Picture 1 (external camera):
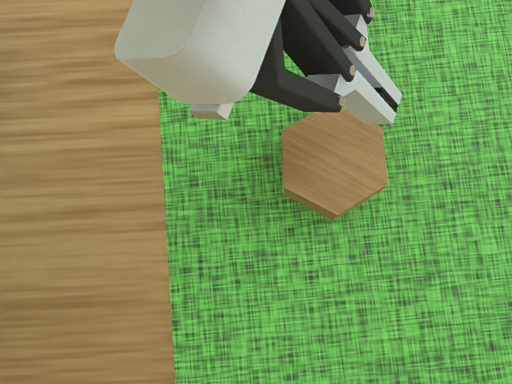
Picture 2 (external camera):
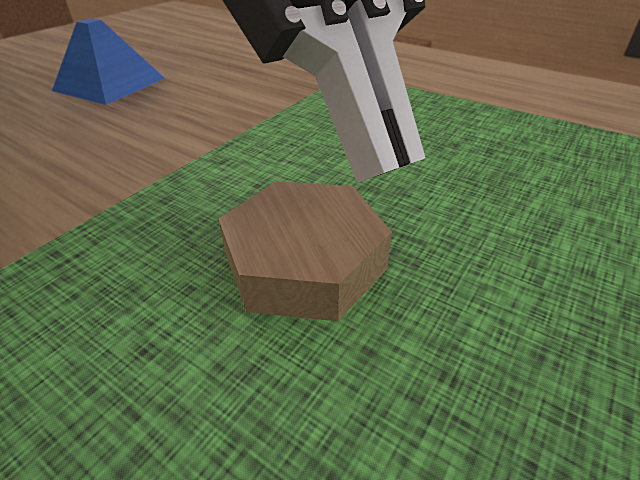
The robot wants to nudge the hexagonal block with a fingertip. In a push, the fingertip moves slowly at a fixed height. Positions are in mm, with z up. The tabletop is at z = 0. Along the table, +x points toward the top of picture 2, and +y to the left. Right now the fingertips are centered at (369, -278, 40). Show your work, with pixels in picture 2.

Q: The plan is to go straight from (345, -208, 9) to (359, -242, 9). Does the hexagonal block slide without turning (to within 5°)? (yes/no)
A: Center of mass: (304, 244)
Path: (180, 290) to (285, 261)
Looking along the push, its line passes 6 mm right of the center of mass.
Pushing on the right turns it counterclockwise.
Answer: no
